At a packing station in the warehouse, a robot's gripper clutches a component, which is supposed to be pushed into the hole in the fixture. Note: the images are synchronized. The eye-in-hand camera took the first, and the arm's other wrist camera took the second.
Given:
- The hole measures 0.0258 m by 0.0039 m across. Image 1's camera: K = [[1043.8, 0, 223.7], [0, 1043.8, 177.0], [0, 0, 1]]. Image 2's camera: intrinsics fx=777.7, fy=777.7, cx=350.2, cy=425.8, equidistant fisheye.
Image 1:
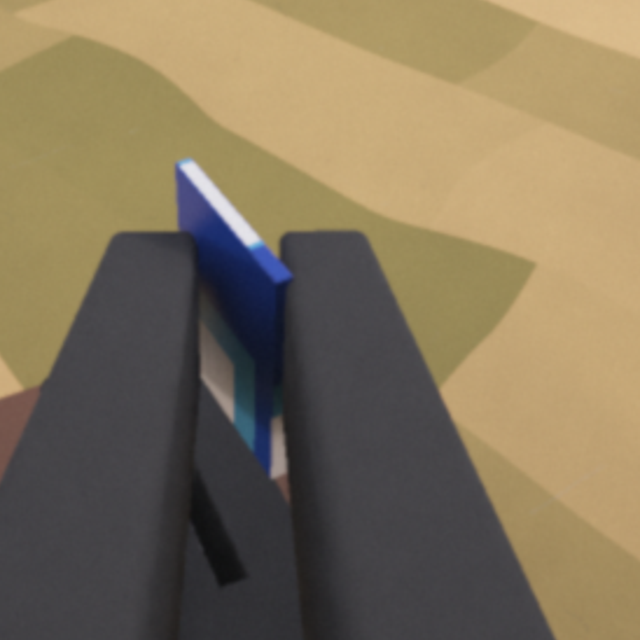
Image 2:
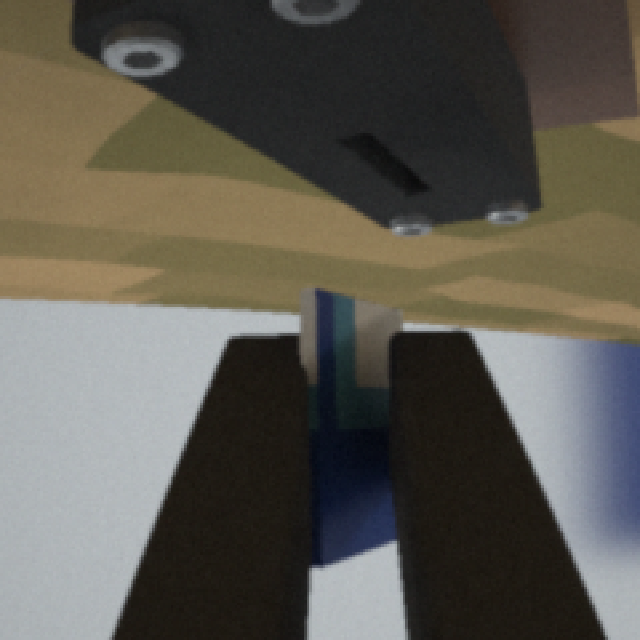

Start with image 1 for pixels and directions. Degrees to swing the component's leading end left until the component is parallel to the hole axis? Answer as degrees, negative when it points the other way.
-2.3
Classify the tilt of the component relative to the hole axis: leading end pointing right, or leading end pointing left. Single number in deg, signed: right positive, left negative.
-2.3
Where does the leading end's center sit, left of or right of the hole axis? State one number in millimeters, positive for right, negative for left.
5.6
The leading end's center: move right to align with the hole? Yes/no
No
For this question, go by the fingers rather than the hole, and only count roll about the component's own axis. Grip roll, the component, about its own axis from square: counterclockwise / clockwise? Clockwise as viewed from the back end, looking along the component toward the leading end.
Counterclockwise
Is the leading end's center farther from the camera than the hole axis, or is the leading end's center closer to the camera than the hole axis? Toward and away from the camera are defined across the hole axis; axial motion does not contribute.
Farther
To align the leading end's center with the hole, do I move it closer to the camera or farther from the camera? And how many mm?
1.7 mm closer
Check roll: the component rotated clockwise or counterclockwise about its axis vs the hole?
Counterclockwise
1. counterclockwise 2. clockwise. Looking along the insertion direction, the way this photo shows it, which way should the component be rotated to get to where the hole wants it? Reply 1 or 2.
2
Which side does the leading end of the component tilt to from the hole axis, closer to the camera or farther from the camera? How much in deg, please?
1.0° closer
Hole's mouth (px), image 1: [197, 502]
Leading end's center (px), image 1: [232, 409]
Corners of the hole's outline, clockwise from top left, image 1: [154, 438], [179, 429], [247, 576], [219, 587]
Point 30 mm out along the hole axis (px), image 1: [181, 351]
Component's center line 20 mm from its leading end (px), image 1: [230, 294]
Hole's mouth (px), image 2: [390, 168]
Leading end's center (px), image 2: [356, 300]
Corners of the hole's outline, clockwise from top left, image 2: [336, 139], [368, 133], [433, 191], [408, 196]
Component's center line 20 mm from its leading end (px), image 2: [360, 457]
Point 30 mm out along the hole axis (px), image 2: [407, 401]
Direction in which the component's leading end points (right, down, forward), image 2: [-0.02, -1.00, -0.01]
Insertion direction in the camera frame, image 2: [-0.06, -1.00, 0.01]
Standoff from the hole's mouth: 16.7 mm
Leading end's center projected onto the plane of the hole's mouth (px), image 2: [348, 176]
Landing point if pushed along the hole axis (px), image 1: [237, 488]
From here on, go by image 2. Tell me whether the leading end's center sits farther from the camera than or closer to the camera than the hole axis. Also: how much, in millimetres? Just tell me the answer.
1.9 mm farther
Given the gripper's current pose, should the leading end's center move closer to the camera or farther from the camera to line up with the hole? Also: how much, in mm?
1.9 mm closer
